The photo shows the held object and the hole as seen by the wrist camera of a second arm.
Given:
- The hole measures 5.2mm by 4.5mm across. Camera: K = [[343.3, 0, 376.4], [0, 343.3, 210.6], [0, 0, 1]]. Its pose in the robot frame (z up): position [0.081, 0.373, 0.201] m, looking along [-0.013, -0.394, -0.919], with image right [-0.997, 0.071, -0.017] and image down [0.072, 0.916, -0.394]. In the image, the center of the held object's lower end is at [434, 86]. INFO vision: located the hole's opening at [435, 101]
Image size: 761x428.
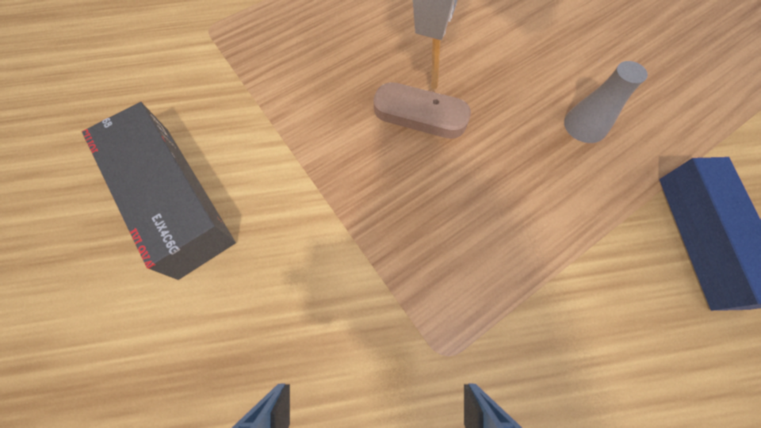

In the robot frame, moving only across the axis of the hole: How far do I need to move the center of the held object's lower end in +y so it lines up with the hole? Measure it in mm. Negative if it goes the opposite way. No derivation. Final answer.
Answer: +1.3
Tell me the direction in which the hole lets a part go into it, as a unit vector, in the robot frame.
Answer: [0.00, 0.00, -1.00]
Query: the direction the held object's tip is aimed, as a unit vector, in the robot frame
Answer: [-0.14, -0.18, -0.97]
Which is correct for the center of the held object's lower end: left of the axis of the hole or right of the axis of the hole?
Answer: Left
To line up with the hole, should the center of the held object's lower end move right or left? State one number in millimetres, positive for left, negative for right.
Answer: -2.8
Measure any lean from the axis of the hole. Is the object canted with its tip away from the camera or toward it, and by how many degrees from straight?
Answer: Tip away from the camera, 12°
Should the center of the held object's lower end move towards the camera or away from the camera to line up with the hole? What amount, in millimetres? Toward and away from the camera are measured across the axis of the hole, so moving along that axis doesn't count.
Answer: Towards, 0.6 mm
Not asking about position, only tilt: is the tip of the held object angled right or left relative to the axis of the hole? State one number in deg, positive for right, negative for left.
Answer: +5
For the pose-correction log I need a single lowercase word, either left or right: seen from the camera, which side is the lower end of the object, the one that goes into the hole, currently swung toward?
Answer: right
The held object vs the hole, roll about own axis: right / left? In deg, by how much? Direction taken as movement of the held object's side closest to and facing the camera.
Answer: Can't tell exactly from this view: probably between 11° left and 36° right. A closer look or another angle would help.
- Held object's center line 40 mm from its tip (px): [436, 45]
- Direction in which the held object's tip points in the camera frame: [0.14, 0.21, 0.97]
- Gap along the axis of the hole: 13.1 mm
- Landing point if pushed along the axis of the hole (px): [431, 100]
